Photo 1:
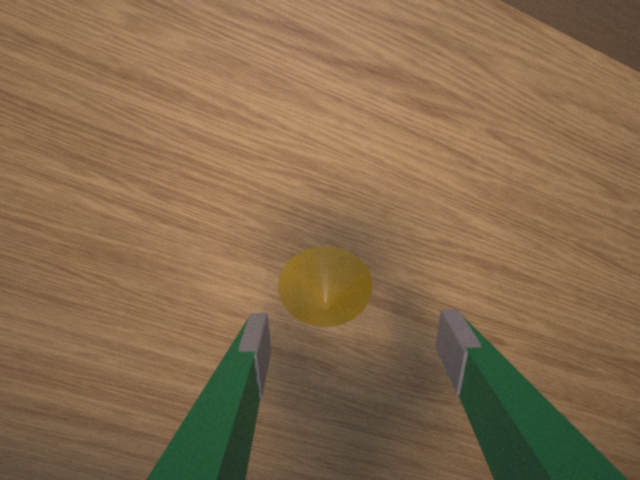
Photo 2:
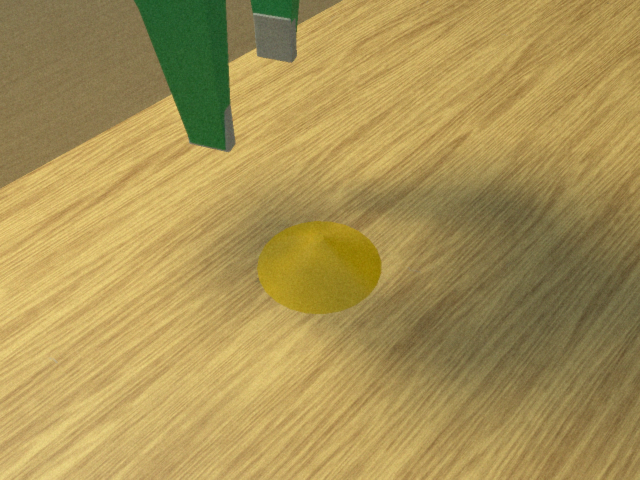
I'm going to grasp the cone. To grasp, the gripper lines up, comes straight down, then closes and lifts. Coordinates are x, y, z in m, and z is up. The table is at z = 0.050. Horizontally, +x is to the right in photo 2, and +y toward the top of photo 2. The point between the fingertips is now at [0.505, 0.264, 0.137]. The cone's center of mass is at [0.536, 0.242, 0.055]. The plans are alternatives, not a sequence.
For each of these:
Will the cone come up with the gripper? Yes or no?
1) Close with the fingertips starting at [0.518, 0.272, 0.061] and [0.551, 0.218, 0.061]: No
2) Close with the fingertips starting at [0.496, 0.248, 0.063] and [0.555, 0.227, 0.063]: No
